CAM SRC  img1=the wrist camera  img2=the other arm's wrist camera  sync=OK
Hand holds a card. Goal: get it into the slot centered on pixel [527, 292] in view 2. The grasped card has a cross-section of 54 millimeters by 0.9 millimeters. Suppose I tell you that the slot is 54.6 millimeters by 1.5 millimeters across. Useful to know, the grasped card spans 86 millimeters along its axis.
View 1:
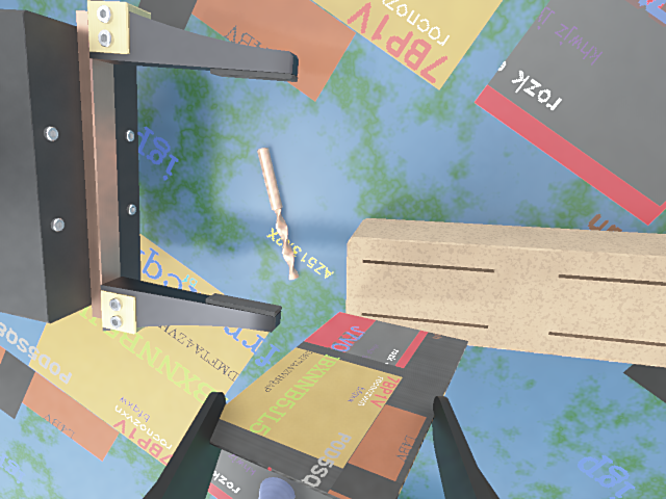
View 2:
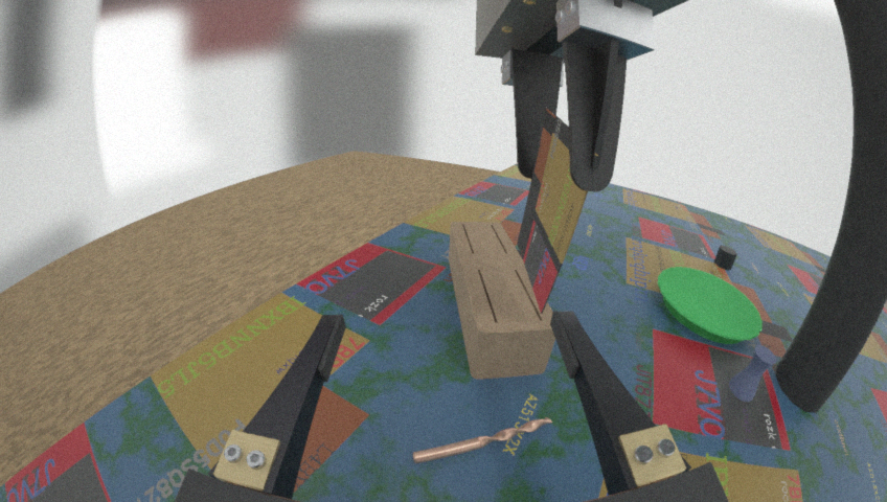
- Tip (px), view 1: (399, 326)
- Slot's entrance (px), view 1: (422, 320)
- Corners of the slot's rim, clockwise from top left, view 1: (363, 312), (486, 325), (485, 328), (363, 315)
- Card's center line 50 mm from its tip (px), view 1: (344, 391)
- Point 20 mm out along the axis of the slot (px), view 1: (421, 342)
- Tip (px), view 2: (528, 275)
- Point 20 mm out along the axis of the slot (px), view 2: (532, 263)
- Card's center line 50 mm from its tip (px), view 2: (550, 199)
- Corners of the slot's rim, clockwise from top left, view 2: (514, 270), (516, 270), (542, 319), (539, 319)
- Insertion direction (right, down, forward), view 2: [-0.04, 0.89, 0.46]
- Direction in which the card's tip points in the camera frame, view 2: [-0.04, 0.75, 0.67]
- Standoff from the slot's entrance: 0.018 m
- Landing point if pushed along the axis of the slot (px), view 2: (523, 301)
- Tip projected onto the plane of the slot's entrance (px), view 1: (402, 308)

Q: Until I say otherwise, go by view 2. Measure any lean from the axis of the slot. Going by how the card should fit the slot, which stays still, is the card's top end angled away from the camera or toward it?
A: The top end is angled 14 degrees toward the camera.

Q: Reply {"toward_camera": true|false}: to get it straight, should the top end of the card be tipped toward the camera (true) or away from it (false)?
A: {"toward_camera": false}

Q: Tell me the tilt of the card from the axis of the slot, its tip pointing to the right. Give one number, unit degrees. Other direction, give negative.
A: -5

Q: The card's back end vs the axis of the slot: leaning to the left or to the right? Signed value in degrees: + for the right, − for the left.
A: 5

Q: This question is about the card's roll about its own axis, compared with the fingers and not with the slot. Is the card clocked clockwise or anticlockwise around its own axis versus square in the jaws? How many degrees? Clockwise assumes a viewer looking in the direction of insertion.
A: 0 deg

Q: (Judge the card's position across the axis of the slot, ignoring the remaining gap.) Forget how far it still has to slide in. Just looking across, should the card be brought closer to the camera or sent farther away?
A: farther away

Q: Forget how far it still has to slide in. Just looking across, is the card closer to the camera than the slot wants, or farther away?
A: closer
